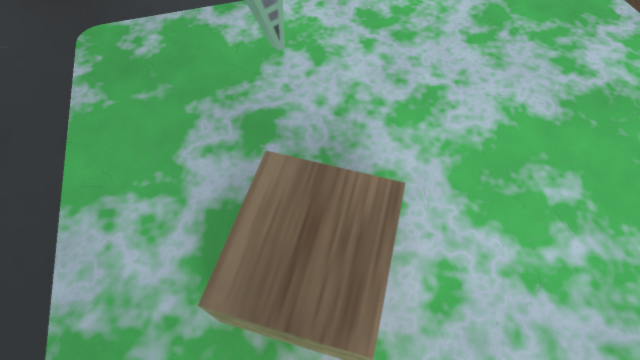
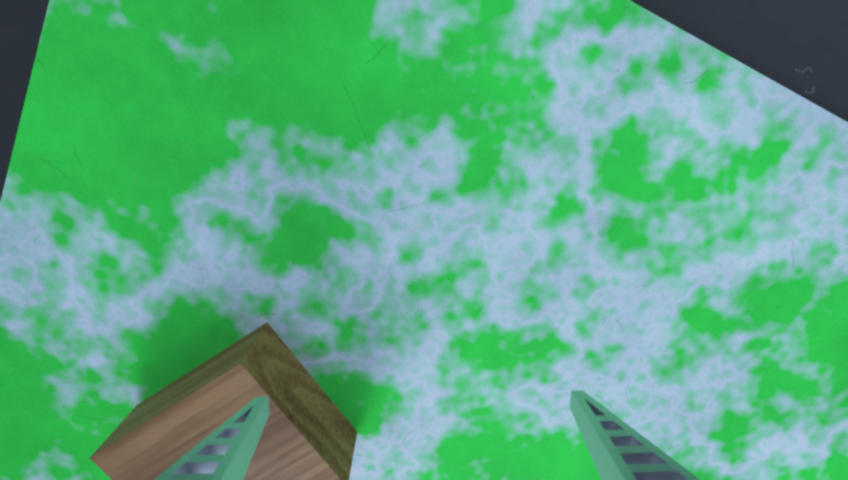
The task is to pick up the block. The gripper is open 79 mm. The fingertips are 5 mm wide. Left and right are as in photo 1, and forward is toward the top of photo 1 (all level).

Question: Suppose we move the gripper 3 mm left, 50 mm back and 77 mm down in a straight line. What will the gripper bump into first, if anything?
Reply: The block
